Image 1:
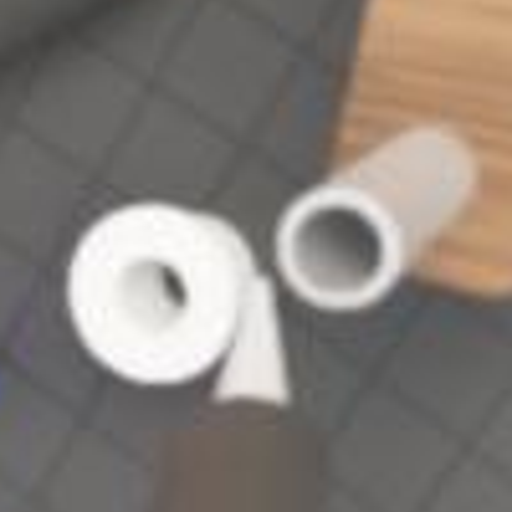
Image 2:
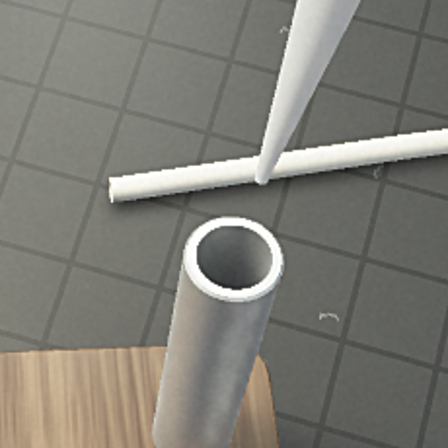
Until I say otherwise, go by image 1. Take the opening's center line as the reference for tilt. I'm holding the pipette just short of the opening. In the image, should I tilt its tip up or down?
Down
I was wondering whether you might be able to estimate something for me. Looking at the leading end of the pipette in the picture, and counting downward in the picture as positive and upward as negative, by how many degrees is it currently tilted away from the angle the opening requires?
-13°
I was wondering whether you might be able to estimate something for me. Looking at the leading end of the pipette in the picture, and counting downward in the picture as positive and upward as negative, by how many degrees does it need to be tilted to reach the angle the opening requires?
+13°
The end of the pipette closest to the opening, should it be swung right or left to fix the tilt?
It should be swung right.
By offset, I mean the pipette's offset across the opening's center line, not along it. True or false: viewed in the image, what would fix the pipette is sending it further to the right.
True
